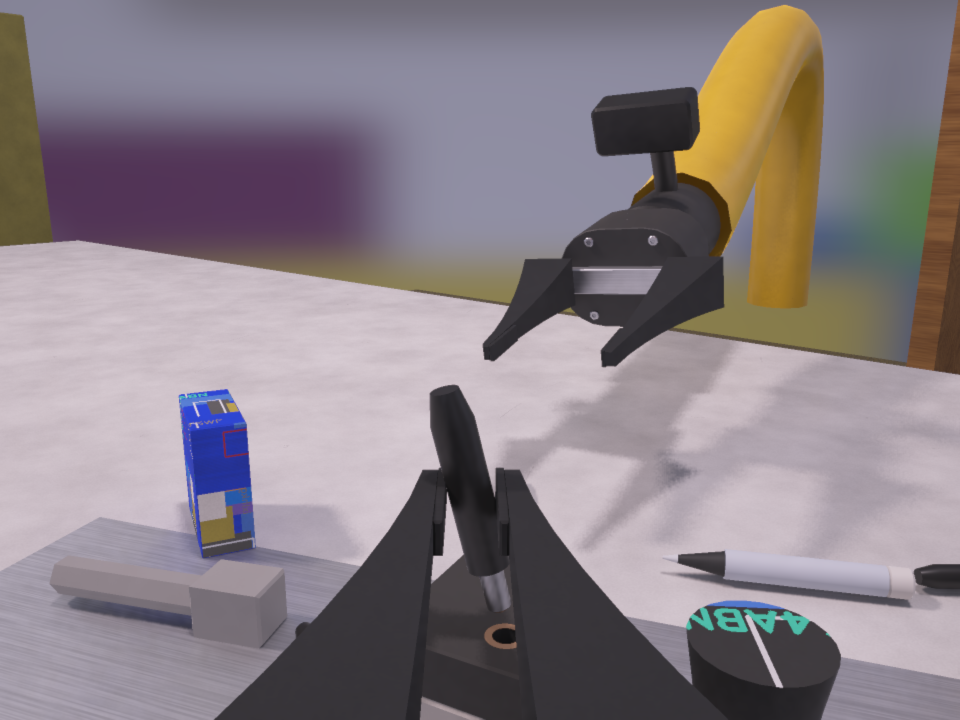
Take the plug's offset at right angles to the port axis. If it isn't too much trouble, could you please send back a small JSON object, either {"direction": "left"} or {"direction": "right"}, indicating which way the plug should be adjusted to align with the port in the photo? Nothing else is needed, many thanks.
{"direction": "right"}
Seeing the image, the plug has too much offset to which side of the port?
The left
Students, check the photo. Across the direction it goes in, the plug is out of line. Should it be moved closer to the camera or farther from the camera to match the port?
Closer
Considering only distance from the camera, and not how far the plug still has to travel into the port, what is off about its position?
It is too far from the camera
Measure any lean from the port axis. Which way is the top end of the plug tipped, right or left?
It's tipped left.
